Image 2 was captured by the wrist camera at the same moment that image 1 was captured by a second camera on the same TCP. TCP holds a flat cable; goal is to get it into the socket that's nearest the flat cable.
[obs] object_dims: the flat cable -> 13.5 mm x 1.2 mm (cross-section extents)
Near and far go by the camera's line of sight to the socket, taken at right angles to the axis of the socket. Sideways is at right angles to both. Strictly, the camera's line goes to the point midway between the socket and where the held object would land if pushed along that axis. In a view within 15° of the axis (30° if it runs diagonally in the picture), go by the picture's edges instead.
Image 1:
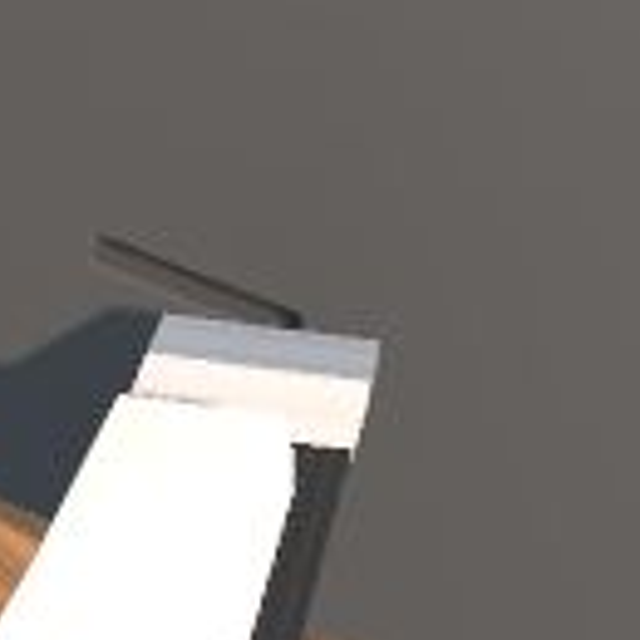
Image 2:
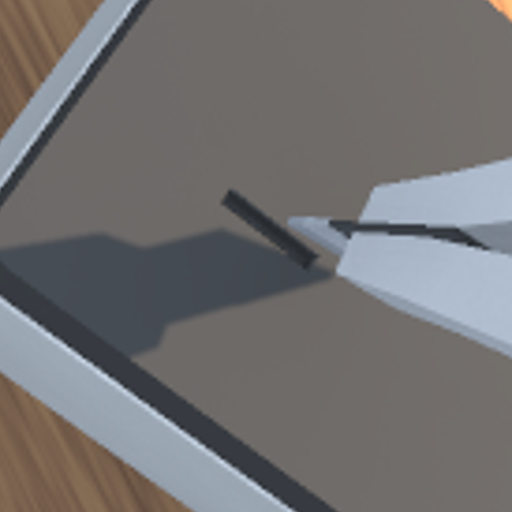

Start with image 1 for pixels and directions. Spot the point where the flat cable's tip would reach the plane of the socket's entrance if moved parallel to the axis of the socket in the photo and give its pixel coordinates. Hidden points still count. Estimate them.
(295, 302)

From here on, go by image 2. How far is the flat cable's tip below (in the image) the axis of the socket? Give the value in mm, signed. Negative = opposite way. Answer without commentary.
+4.1

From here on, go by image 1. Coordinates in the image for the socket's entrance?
(192, 289)

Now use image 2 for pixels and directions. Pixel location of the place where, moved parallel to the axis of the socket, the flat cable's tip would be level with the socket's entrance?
(317, 248)

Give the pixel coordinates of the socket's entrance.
(269, 229)

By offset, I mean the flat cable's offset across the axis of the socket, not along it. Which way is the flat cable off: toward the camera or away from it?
Away from the camera, 5.8 mm.

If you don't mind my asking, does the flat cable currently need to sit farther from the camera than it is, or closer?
closer

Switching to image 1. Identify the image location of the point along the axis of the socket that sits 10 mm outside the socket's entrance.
(125, 371)

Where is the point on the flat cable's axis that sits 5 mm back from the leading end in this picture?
(253, 385)

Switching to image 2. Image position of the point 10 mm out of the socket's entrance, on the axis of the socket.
(297, 220)

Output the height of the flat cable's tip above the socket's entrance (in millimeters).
4.0

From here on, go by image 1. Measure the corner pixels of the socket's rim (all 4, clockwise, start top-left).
(94, 235), (299, 317), (293, 343), (90, 262)

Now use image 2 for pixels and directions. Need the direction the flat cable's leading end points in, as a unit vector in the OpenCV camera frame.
[-0.38, -0.04, 0.93]

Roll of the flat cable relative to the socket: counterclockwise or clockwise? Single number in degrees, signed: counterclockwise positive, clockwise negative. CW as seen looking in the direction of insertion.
+9.6

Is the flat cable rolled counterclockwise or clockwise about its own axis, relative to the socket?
counterclockwise

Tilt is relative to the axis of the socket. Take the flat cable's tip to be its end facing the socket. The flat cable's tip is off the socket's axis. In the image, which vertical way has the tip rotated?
Up

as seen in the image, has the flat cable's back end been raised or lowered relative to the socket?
it's been lowered.

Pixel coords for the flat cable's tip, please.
(329, 245)

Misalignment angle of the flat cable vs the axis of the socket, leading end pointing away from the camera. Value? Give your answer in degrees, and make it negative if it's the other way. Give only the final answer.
-4.8

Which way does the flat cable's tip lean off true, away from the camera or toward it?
Toward

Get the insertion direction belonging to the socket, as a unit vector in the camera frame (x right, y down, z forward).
[-0.26, 0.10, 0.96]

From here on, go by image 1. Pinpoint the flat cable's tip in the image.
(271, 335)

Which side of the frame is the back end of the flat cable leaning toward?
Right
